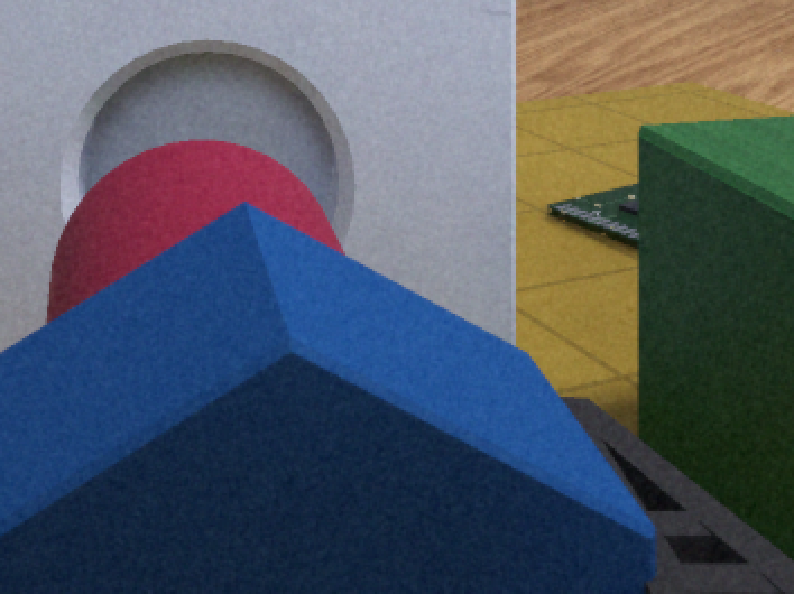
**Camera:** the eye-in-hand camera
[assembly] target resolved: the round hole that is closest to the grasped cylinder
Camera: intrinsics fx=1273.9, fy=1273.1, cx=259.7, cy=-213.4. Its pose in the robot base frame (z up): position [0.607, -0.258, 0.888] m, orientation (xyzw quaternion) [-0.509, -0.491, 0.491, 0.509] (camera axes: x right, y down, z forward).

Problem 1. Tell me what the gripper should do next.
Swing the grasped cylinder's back end 7.2 degrees to the left, pivoting on its tip. Then push it straight in.
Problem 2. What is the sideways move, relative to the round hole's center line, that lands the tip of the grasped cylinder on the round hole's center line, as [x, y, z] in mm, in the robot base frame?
[0.0, 0.1, 0.2]
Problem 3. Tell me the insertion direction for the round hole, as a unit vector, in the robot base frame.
[-1.00, 0.04, 0.00]
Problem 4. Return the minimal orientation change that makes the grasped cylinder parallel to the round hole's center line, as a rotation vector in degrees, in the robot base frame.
[0, -1, -7]
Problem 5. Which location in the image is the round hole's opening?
(207,187)
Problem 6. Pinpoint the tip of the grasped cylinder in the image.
(195,277)
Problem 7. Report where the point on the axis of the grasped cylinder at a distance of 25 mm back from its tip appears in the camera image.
(216,390)
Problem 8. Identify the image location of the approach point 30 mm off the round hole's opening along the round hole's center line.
(196,274)
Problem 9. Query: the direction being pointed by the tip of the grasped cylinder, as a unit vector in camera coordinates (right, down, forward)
[-0.13, -0.02, 0.99]
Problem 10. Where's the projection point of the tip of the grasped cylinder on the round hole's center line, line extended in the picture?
(195,275)
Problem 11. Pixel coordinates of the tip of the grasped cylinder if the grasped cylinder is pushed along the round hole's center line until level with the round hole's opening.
(207,188)
